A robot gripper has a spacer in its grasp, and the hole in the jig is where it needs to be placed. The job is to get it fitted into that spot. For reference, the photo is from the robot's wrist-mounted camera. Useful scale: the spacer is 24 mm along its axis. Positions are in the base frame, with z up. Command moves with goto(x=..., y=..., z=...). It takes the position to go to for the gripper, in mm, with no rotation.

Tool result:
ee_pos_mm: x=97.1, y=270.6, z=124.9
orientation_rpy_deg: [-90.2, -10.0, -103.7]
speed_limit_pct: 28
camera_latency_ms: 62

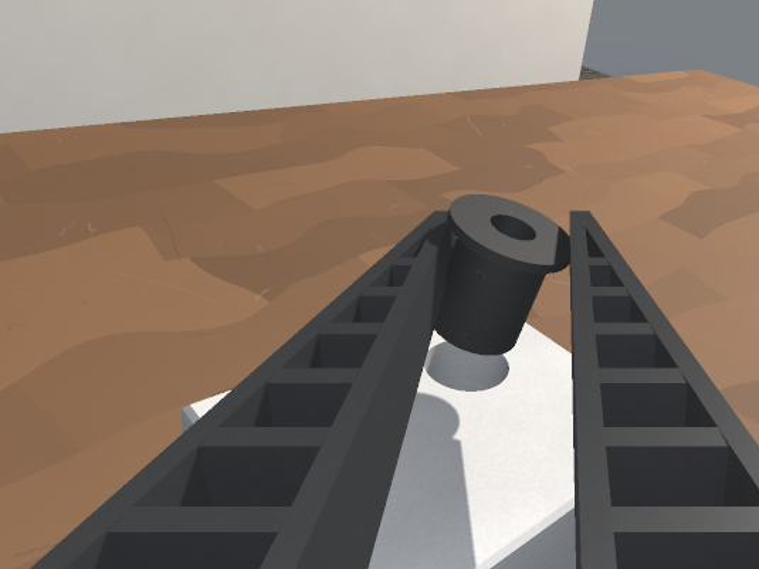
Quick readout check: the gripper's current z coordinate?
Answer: 124.9
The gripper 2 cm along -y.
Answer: goto(x=97.1, y=250.6, z=124.9)
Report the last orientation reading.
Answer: [-90.2, -10.0, -103.7]
